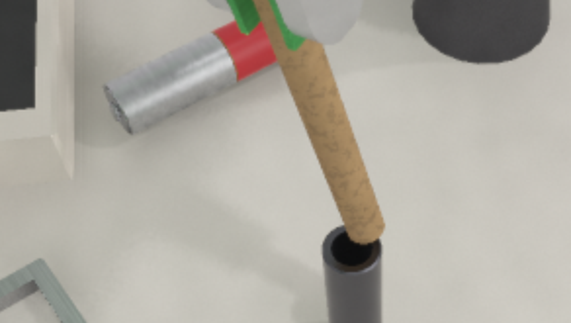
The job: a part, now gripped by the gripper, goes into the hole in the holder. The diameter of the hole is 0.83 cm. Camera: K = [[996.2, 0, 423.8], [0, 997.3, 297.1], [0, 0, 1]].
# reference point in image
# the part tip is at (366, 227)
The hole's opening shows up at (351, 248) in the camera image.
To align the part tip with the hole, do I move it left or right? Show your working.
Tip at (366, 227), hole at (351, 248)
Gap along the axis ≈ 1.0 mm
Pushed straight in, it lands at (366, 230)
Its miss has a component of 14.9 px right
Scale that way ≈ 5.05 px/mm
Offset = 14.9 / 5.05 = 3.0 mm
Final answer: Left
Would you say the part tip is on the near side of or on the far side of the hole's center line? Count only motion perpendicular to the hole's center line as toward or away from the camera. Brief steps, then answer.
Tip at (366, 227), hole at (351, 248)
Gap along the axis ≈ 1.0 mm
Pushed straight in, it lands at (366, 230)
Its miss has a component of 17.0 px to the far side
Scale that way ≈ 4.27 px/mm
Offset = 17.0 / 4.27 = 4.0 mm
Final answer: Far side
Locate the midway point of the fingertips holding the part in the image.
(293, 14)
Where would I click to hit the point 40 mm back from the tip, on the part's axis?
(312, 84)
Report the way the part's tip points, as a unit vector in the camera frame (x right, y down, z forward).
[0.17, 0.53, 0.83]
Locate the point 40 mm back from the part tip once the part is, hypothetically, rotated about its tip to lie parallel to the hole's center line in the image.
(363, 93)
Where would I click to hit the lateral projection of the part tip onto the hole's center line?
(351, 245)
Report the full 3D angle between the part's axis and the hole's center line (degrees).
13°
